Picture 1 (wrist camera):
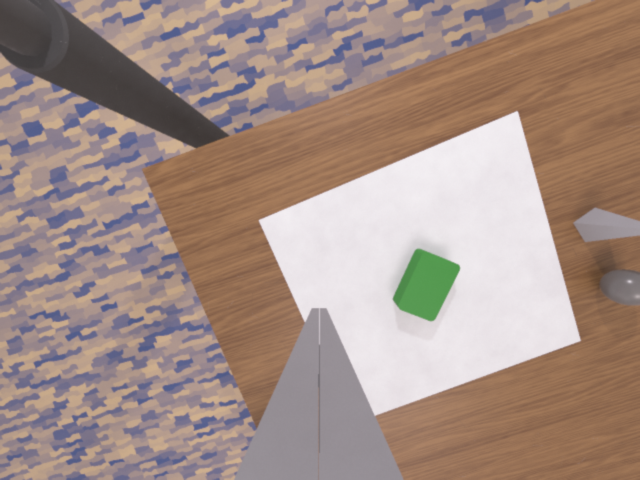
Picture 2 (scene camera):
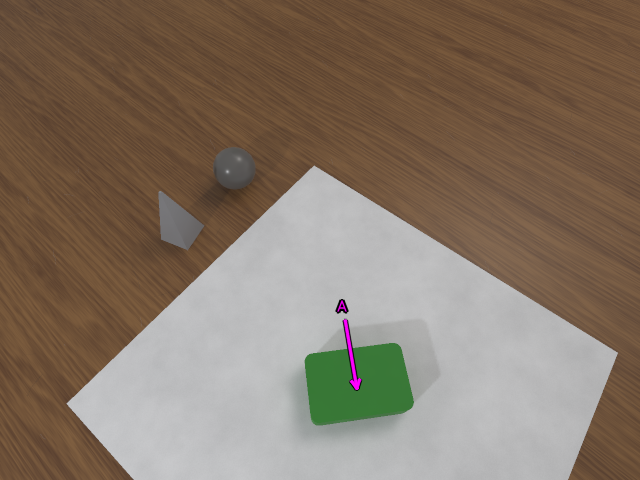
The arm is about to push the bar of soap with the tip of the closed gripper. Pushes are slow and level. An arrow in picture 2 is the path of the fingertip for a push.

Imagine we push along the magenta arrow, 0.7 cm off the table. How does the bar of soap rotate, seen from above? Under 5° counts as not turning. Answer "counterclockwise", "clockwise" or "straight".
straight
